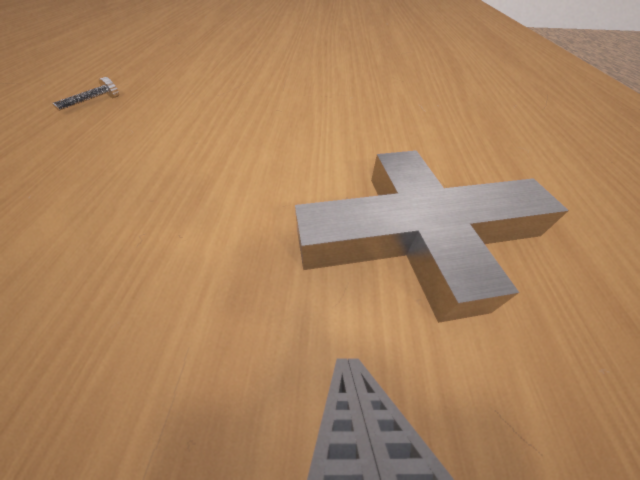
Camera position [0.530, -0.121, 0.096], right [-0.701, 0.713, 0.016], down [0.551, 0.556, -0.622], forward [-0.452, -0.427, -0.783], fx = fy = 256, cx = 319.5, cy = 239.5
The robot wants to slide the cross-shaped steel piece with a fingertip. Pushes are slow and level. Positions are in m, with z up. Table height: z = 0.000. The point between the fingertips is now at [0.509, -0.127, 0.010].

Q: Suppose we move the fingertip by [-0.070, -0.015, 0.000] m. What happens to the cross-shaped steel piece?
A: It slides along with almost no turn.

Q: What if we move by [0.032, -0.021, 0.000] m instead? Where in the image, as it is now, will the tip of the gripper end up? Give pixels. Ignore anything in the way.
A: [218, 396]

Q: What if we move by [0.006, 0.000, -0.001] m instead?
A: [334, 381]
